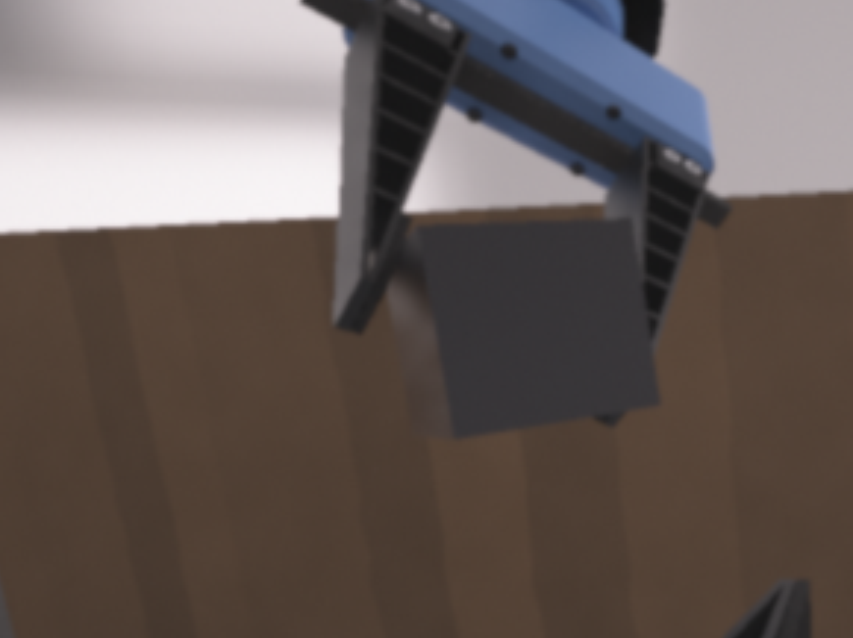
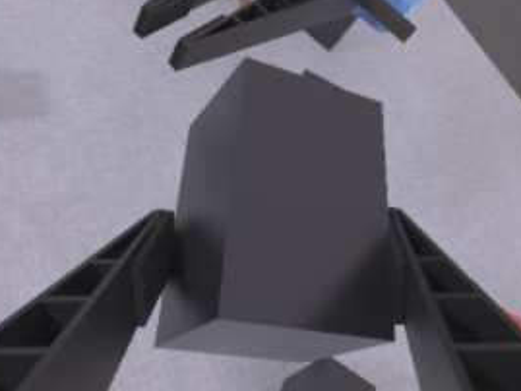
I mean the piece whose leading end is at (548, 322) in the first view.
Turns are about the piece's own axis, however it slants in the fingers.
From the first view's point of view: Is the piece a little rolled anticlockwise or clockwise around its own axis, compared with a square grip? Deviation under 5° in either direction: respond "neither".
Anticlockwise
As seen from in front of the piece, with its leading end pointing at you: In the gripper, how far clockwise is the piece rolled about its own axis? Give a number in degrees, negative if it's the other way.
-30
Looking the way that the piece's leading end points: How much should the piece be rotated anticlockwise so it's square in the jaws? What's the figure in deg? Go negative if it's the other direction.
30
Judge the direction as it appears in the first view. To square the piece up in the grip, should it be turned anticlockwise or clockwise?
Clockwise
